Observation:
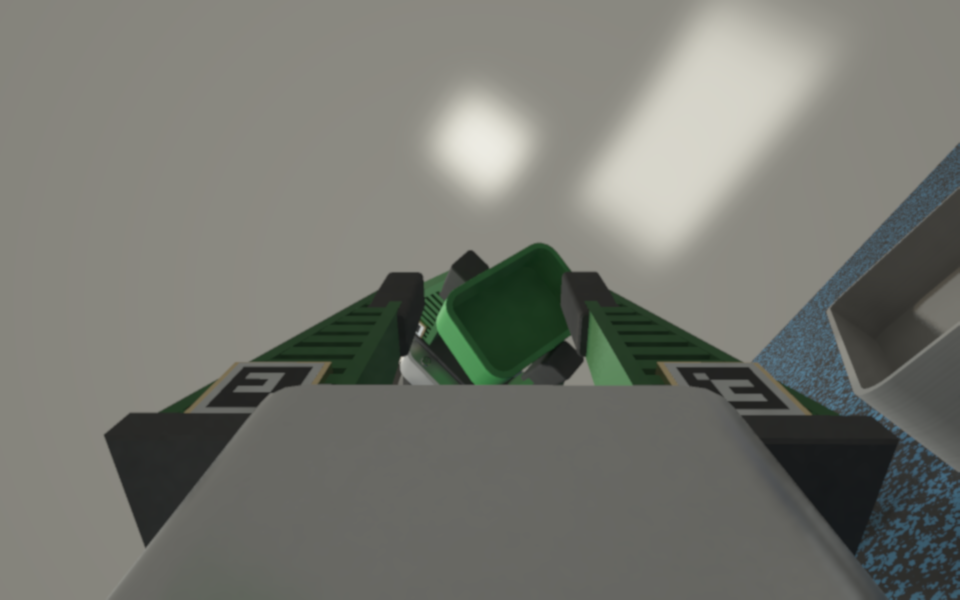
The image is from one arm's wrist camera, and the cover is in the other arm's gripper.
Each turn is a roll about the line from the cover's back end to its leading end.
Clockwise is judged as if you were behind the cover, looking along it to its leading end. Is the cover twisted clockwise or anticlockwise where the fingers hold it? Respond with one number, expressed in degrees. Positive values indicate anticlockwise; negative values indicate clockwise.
11

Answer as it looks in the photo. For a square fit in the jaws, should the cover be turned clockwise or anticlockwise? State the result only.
anticlockwise

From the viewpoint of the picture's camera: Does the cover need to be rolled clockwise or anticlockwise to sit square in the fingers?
anticlockwise
